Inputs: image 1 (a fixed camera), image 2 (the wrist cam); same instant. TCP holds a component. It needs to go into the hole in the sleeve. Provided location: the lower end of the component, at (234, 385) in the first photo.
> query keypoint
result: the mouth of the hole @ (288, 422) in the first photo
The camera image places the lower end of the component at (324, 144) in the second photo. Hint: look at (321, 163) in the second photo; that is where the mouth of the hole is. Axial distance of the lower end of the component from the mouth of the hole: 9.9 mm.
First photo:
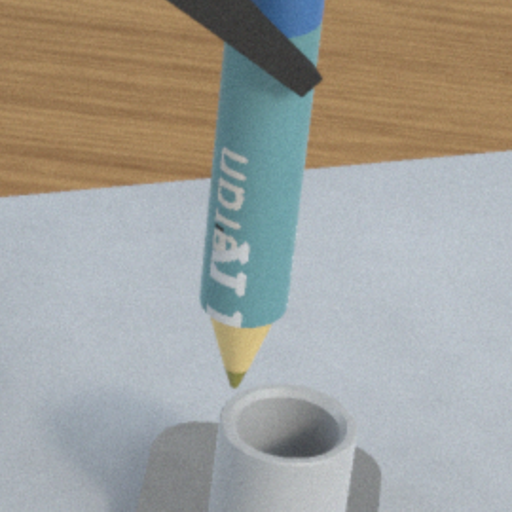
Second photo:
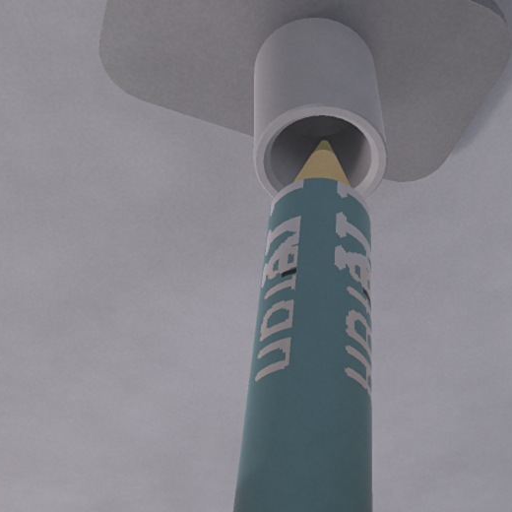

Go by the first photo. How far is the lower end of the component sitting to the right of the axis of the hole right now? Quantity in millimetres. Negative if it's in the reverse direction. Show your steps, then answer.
Leading end at (234, 385), hole at (288, 422)
Gap along the axis ≈ 9.9 mm
Pushed straight in, it lands at (229, 427)
Its miss has a component of 58.3 px to the left
Scale that way ≈ 5.18 px/mm
Offset = 58.3 / 5.18 = 11.3 mm
Answer: -11.3
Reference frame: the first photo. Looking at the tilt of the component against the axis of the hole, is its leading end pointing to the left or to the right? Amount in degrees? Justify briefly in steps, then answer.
Leading end at (234, 385)
50 mm back along its center line: (257, 172)
If it were straight, that would be at (261, 159)
The difference has a component of 2.3 px to the left
At about 5.52 px/mm, that's 2.3 / 5.52 = 0.4 mm
Its back end leans asin(0.4 / 50) = 0° that way
Answer: 0°
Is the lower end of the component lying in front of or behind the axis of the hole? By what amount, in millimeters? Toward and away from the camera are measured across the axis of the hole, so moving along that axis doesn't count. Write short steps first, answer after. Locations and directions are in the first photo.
The first photo: leading end at (234, 385), hole at (288, 422)
The second photo: leading end at (324, 144), hole at (321, 163)
Let g be the gap along the axis, d the offset away from the first photo's camera, and s the offset to the right in the first photo
s ≈ -11.3 mm
In the first photo it looks 5.6 mm out along the axis: 0.82 g + 0.58 d + 0.01 s = 5.6
In the second photo it looks 0.8 mm across the axis (right is positive): 0.91 d - 0.41 s = 0.8
Solving: g = 9.9 mm, d = -4.2 mm
Answer: 4.2 mm in front
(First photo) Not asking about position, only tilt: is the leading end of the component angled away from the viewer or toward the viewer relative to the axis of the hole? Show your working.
If it were straight, the component would be seen about 55° from end-on
It's seen about 50° from end-on
Its back end leans 55 - 50 = 5° toward the viewer, so its leading end points away from the viewer
Answer: Away
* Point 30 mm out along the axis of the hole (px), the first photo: (306, 292)
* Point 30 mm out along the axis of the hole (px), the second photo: (329, 272)
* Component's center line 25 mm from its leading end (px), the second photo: (319, 236)
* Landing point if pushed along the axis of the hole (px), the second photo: (321, 111)
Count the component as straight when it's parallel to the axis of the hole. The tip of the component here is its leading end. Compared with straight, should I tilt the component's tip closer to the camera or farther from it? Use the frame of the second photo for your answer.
Closer to the camera.
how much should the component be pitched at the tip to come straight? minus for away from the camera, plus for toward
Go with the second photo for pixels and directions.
+3°
